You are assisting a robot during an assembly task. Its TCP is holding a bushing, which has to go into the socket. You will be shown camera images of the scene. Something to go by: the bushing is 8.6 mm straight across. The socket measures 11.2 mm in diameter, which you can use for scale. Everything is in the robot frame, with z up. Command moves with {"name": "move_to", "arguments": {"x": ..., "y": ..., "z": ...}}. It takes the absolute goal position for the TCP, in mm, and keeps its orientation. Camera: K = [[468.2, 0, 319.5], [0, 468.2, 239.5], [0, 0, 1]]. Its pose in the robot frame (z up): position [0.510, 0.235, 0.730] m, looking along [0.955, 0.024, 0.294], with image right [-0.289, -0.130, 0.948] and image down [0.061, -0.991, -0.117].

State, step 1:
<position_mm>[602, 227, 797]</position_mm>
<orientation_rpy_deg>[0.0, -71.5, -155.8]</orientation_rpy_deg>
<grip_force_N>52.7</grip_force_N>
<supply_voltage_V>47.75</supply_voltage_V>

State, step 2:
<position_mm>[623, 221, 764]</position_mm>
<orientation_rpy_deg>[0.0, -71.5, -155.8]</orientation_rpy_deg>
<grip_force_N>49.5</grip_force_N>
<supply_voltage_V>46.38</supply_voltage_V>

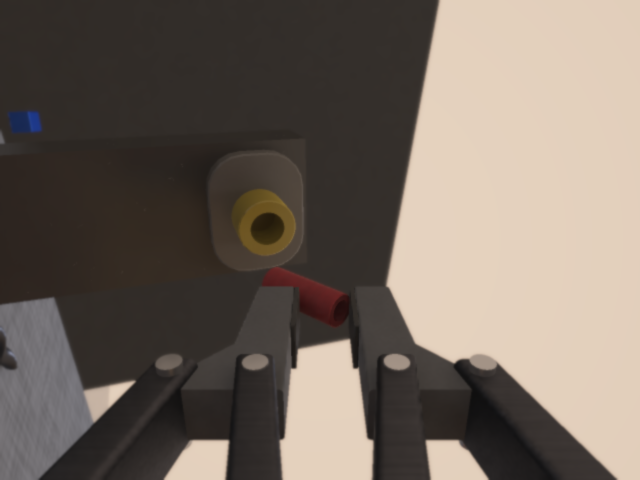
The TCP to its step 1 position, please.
{"name": "move_to", "arguments": {"x": 602, "y": 227, "z": 797}}
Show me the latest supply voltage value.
46.38 V
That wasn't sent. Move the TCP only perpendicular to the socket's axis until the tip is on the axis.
{"name": "move_to", "arguments": {"x": 621, "y": 225, "z": 769}}
